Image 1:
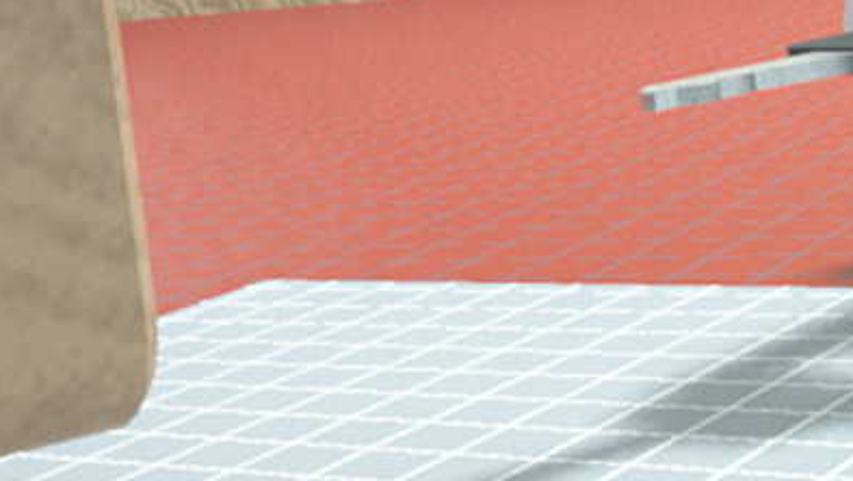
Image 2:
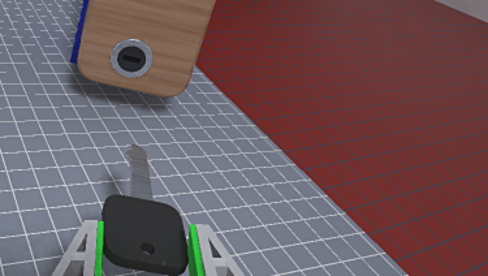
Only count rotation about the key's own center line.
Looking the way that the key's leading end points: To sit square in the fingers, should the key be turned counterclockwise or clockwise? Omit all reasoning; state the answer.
Counterclockwise
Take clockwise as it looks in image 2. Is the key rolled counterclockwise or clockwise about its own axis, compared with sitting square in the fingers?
Clockwise
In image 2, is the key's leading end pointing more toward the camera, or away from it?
Away
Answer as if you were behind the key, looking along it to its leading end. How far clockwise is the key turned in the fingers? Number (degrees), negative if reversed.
+13
